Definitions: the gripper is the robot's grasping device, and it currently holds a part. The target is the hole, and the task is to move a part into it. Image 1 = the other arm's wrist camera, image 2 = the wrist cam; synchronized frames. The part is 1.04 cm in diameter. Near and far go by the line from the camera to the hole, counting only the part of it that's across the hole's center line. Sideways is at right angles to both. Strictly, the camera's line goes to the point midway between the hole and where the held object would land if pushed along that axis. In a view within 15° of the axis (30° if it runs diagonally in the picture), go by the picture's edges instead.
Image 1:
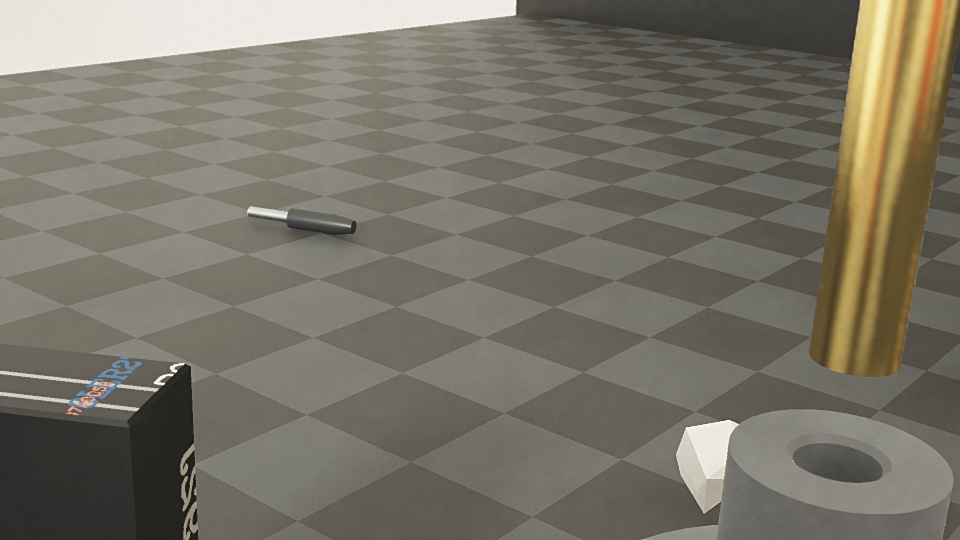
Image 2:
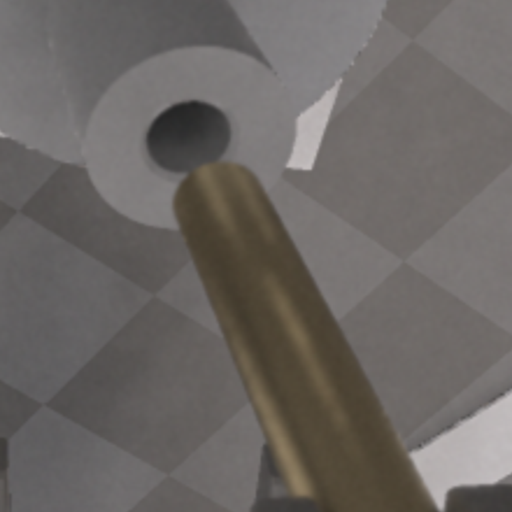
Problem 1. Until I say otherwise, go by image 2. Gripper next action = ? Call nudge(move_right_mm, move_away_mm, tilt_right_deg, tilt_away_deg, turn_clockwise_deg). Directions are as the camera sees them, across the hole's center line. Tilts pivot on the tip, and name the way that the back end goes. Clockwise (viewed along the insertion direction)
nudge(0.0, 0.0, 0, 0, 0)
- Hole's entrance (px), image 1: (838, 457)
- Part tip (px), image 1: (854, 358)
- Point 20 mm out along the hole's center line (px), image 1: (862, 303)
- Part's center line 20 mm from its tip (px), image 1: (880, 194)
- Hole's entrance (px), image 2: (190, 141)
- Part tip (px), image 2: (217, 200)
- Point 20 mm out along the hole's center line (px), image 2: (234, 235)
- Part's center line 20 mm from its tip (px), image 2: (271, 313)
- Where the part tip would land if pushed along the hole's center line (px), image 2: (190, 141)
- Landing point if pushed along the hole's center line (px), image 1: (838, 457)
